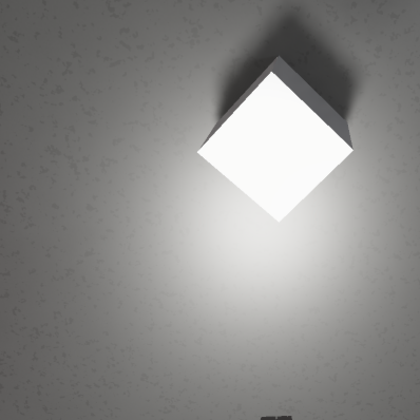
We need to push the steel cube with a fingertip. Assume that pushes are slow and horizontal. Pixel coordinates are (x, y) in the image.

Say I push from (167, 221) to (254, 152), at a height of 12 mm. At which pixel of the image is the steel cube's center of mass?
(278, 136)

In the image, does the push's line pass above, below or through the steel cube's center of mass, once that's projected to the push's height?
Through it

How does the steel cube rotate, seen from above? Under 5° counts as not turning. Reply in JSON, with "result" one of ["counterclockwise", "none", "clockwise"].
{"result": "none"}
